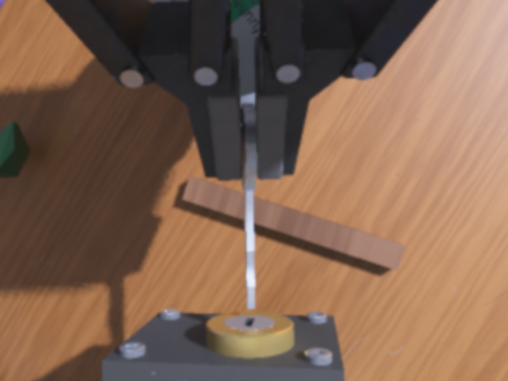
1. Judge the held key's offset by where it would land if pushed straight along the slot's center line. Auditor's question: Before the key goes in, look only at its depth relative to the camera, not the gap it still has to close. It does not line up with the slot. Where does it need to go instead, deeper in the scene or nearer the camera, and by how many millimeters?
Nearer the camera, 3.3 mm

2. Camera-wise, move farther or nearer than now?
Nearer
